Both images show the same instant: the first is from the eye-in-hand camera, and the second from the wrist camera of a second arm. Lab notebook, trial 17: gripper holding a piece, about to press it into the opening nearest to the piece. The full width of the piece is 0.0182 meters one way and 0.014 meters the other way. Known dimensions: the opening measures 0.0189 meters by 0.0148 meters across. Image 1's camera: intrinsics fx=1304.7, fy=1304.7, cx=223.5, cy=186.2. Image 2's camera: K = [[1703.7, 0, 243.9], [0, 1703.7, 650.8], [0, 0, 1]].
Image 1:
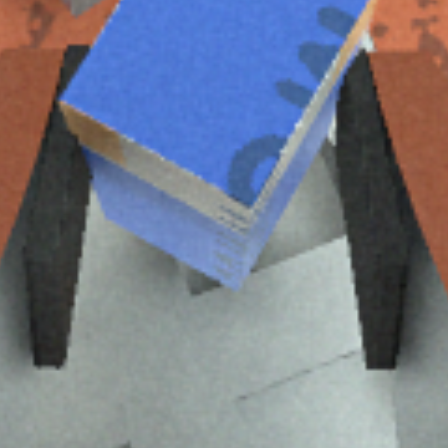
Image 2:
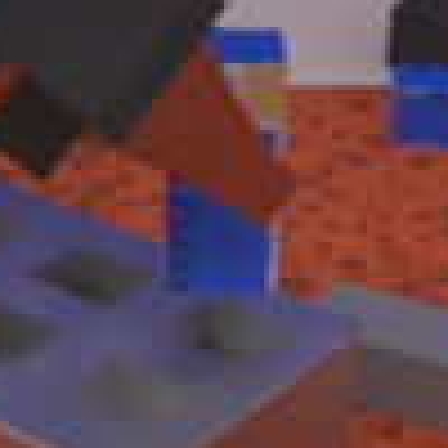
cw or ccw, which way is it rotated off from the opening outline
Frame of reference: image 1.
ccw

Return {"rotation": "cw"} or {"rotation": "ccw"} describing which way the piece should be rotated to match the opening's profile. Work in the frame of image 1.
{"rotation": "cw"}

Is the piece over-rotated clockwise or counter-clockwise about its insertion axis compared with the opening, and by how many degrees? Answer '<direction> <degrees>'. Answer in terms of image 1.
counter-clockwise 38.5

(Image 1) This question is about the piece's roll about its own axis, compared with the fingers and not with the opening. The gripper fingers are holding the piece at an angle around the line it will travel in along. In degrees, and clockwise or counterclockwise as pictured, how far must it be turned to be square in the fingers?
29.3 degrees, counterclockwise

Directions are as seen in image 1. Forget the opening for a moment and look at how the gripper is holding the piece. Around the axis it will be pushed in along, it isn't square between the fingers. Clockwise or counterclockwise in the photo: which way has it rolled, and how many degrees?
clockwise, 29.3 degrees

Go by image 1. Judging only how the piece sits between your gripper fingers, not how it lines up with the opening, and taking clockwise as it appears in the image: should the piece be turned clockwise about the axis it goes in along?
No

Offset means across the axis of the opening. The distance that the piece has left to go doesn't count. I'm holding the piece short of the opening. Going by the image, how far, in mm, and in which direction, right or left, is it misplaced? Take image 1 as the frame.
3.3 mm, left

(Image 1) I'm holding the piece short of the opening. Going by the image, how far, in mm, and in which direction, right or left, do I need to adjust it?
3.3 mm, right

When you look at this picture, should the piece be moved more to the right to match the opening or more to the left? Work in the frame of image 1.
right
